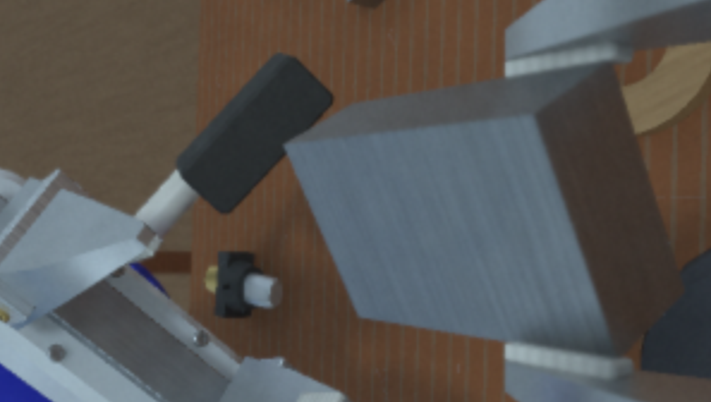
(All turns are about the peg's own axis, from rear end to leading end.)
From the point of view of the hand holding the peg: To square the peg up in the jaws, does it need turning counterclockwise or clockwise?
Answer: clockwise
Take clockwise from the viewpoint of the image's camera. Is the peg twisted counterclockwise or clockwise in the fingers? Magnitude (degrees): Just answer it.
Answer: 28.3° counterclockwise
